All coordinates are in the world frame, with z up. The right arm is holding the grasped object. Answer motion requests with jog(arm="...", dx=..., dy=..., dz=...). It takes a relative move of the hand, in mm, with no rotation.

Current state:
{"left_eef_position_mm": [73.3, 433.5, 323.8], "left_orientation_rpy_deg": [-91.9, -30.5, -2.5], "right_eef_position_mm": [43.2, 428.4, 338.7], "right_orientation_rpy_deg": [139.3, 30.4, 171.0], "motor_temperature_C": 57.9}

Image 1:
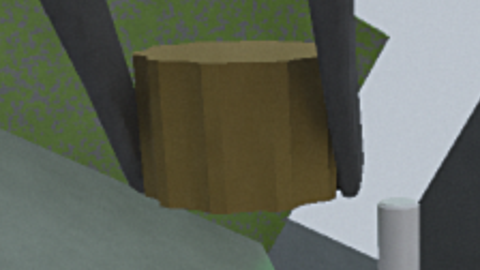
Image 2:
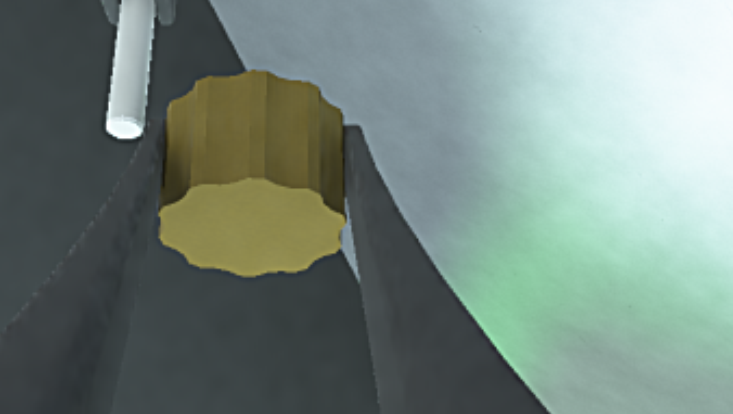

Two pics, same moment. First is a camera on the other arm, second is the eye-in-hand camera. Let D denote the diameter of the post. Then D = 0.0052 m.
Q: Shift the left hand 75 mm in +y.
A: jog(arm="left", dx=0.0, dy=75.0, dz=0.0)
